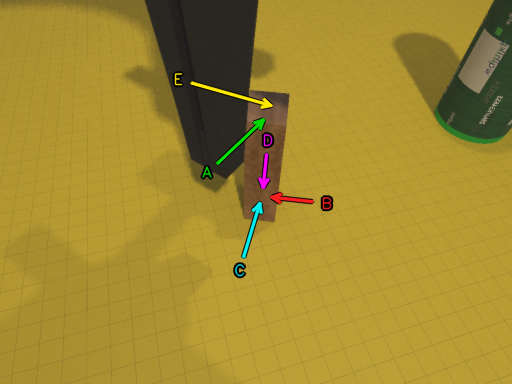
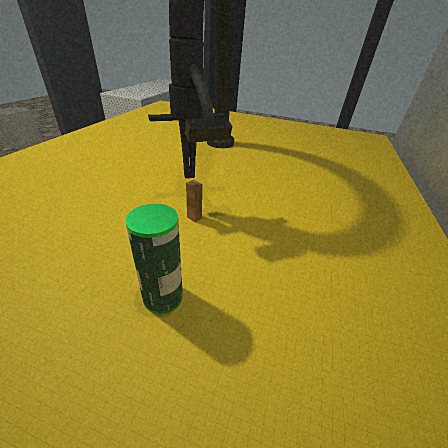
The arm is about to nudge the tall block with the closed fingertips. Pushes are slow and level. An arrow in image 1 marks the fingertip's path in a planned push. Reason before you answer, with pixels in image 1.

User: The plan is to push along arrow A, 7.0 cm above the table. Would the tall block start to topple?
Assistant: Center of mass: (263, 164)
Path: (217, 163) to (263, 120)
The push is 7.0 cm up, and the edge of the base is 1.3 cm past the center of mass.
Tipping takes table friction over about 0.2, and most tables have more.
Answer: Yes
